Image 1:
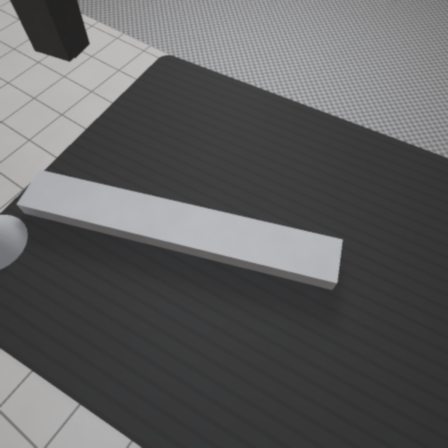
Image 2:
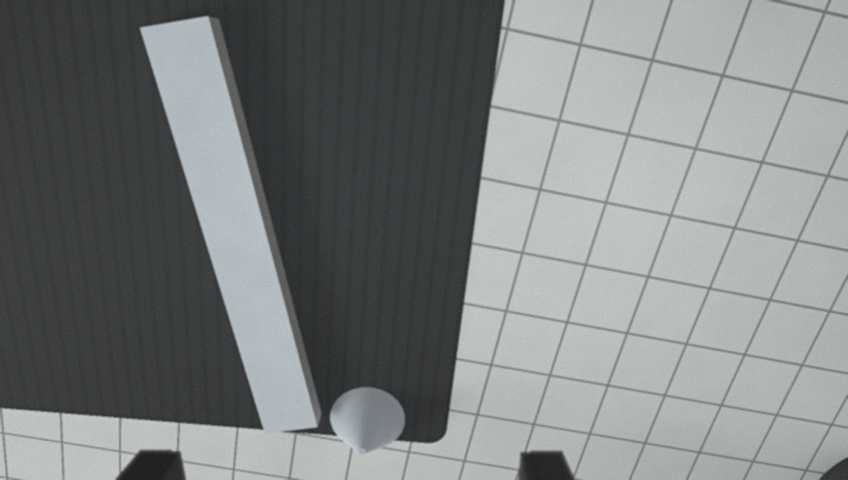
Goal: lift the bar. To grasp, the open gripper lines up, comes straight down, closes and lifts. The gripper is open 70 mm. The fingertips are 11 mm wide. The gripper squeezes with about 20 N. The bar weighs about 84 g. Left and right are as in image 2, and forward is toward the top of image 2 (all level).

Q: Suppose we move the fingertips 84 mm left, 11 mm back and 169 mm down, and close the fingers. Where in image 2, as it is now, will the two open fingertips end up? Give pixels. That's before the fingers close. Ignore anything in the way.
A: (178, 249) and (306, 249)

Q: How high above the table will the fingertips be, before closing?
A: 8 mm

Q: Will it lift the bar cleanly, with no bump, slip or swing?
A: Yes
